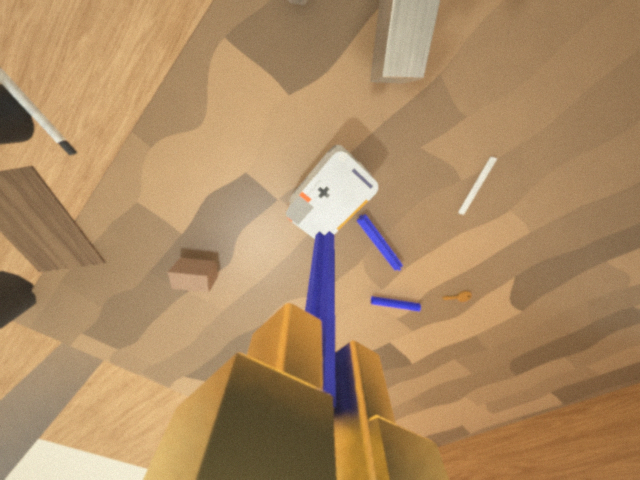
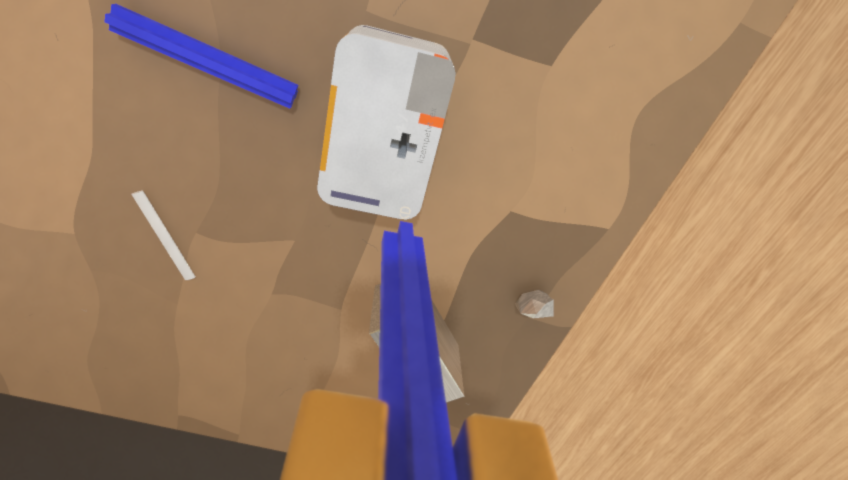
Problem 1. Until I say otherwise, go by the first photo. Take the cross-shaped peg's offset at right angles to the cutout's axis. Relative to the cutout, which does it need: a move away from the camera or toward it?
away

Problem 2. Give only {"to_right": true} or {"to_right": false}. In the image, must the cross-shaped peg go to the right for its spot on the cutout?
{"to_right": true}

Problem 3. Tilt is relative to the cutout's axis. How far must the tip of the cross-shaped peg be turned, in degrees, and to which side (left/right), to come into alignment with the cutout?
3 degrees, left

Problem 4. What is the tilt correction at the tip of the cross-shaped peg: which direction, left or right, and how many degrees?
Left, 3°
